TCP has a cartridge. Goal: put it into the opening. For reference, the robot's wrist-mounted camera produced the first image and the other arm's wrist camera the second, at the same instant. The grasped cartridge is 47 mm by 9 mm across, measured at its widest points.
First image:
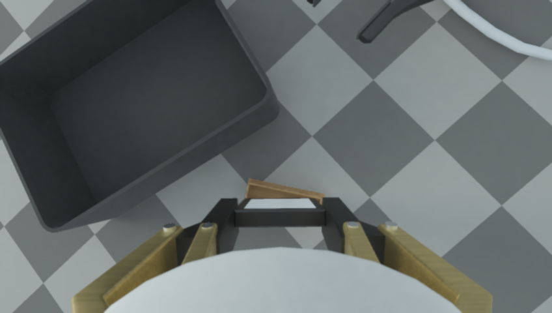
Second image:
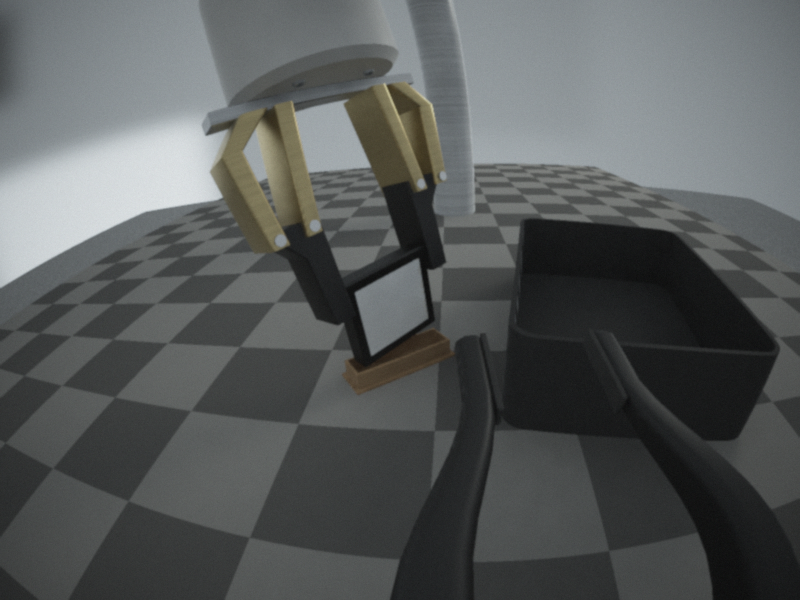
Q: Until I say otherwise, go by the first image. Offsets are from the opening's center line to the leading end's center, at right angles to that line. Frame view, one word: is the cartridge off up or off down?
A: down
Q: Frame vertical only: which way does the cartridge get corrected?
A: Toward the top
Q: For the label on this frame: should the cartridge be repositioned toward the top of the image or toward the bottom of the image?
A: Top
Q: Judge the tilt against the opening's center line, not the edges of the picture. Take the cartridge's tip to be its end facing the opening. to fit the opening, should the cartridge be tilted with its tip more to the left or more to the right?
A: right
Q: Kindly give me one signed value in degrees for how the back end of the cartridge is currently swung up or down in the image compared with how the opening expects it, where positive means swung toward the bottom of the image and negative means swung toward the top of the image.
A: +2°
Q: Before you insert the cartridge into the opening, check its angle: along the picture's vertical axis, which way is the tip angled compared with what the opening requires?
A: Up
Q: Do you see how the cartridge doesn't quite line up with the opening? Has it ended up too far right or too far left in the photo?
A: It's ended up too far left.
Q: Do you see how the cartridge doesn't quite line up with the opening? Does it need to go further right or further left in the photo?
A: It needs to go further right.
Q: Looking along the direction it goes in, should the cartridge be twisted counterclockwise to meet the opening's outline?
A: No.
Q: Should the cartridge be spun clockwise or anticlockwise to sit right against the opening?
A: clockwise
